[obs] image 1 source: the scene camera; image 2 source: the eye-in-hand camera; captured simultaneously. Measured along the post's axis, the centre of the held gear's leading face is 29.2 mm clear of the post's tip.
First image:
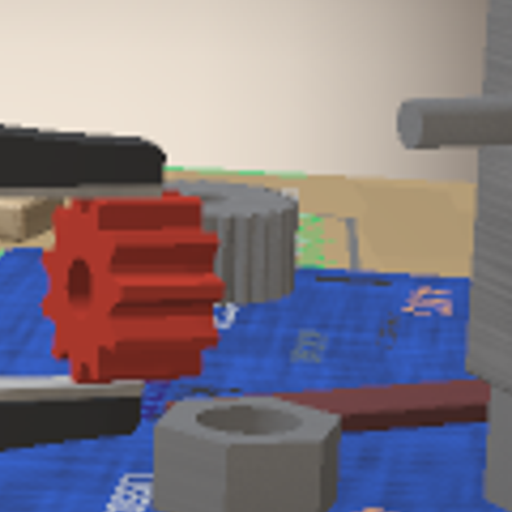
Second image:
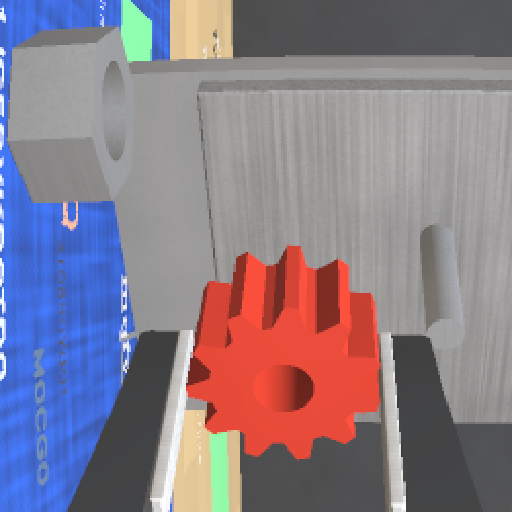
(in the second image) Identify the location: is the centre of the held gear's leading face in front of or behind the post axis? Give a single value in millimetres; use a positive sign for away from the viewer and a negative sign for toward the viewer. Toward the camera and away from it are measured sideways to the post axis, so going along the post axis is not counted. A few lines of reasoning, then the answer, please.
The second image: leading end at (286, 322), post at (445, 334)
The first image: leading end at (182, 285), post at (409, 124)
Let g be the gap along the axis, d the offset away from the second image's camera, and s the offset to the right in the second image
s ≈ -32.5 mm
In the second image it looks -5.0 mm out along the axis: 0.62 g + 0.78 d + 0.09 s = -5.0
In the first image it looks 41.3 mm out along the axis: 0.87 g - 0.49 d - 0.1 s = 41.3
Solving: g = 29.2 mm, d = -25.9 mm
So: -25.9
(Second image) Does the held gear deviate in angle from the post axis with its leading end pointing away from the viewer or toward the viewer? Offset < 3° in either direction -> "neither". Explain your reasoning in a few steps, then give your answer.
If it were straight, the held gear would be seen about 38° from end-on
It's seen about 36° from end-on
Its rear end leans 38 - 36 = 2° toward the viewer, so its leading end points away from the viewer
So: neither
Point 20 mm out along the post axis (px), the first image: (307, 128)
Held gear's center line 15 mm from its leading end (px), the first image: (103, 287)
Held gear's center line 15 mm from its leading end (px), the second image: (284, 372)
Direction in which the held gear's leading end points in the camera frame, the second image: [0.05, -0.62, 0.79]
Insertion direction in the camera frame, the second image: [0.08, -0.64, 0.77]
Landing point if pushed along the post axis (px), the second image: (296, 237)
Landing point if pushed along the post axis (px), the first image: (328, 275)
